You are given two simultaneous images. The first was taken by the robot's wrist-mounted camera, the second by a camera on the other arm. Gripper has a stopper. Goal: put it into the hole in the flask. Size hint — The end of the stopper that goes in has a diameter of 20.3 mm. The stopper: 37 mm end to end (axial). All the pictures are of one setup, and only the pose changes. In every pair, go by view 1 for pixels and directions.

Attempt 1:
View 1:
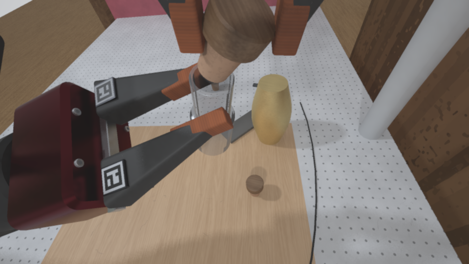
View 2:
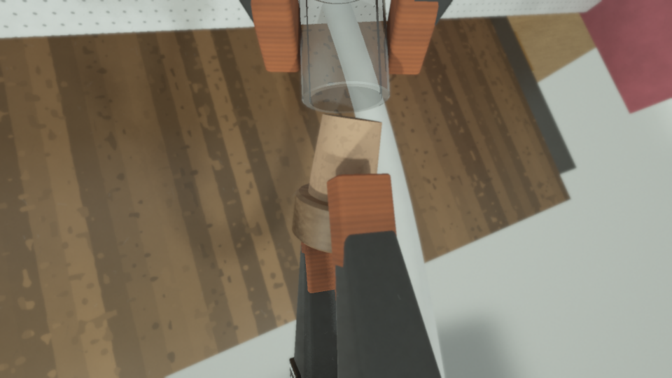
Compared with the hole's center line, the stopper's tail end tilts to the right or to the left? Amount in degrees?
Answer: 20.3° right
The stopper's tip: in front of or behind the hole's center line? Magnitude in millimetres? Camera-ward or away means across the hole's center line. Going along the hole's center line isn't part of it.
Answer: 2.1 mm behind
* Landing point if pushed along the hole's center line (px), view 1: (213, 74)
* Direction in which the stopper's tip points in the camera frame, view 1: [-0.43, 0.32, 0.84]
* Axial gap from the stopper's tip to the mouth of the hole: 4.7 mm

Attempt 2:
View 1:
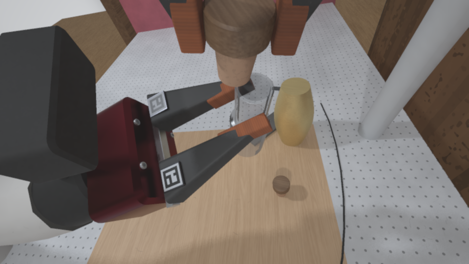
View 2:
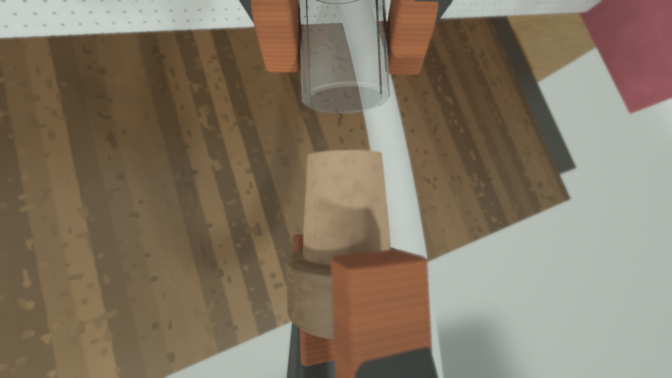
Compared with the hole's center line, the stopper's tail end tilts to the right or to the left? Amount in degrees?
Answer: 3.2° right
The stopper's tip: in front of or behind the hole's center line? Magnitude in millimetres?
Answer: 6.6 mm in front
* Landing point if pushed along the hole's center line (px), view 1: (234, 94)
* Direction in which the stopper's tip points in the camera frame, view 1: [-0.06, 0.45, 0.89]
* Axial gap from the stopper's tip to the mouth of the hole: 17.8 mm

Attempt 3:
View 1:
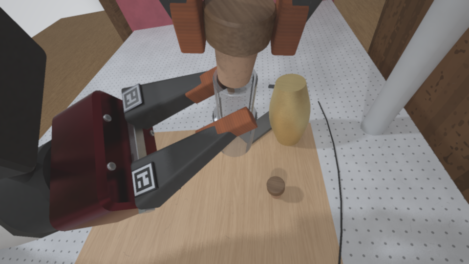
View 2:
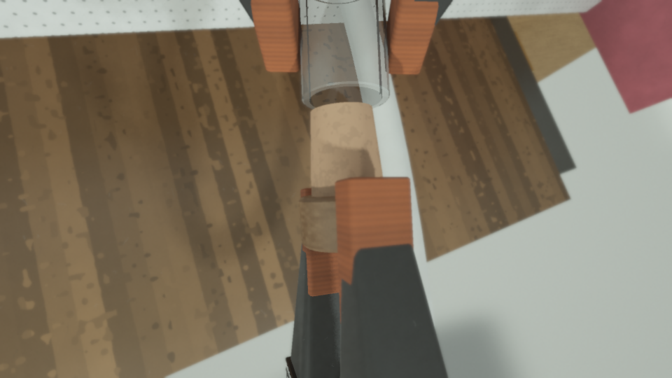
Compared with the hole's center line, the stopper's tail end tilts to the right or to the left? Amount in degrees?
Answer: 3.3° right
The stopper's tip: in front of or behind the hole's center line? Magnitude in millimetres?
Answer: 1.7 mm in front
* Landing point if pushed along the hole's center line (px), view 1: (234, 79)
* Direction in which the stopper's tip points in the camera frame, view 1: [-0.06, 0.50, 0.86]
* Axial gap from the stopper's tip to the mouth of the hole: 3.2 mm

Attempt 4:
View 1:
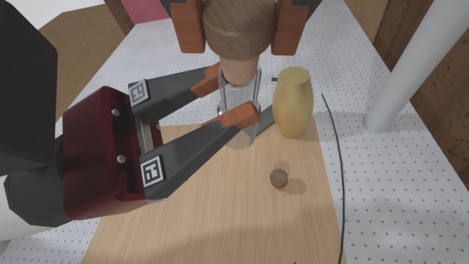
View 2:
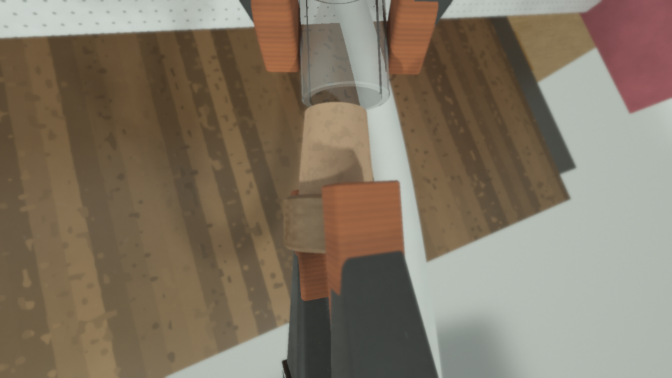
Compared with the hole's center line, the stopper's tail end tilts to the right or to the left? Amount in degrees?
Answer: 1.3° left
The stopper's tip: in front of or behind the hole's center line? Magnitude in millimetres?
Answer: 3.2 mm in front
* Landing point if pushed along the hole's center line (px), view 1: (239, 76)
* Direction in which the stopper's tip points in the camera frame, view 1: [0.03, 0.37, 0.93]
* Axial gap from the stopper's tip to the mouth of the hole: 4.0 mm

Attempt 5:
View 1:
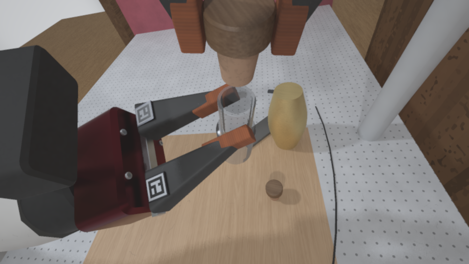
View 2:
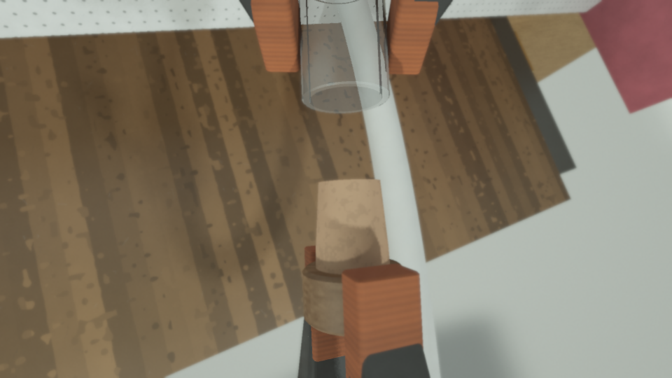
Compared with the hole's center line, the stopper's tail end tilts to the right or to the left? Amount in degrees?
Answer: 0.0°
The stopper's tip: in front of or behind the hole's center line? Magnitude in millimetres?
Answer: 0.0 mm
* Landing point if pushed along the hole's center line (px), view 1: (236, 99)
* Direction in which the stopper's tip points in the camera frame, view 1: [-0.01, 0.45, 0.89]
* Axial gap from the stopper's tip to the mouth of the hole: 23.3 mm

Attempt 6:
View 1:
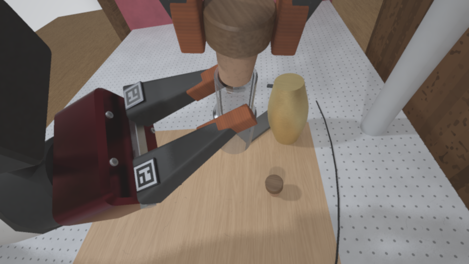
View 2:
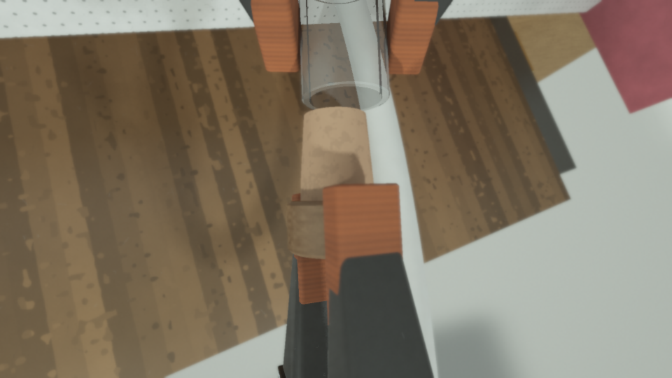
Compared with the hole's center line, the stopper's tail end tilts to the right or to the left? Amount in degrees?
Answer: 1.3° right
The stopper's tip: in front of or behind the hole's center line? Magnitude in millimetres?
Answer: 3.6 mm in front
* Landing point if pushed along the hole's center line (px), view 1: (235, 80)
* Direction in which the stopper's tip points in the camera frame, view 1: [-0.04, 0.45, 0.89]
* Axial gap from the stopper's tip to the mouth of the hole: 4.8 mm
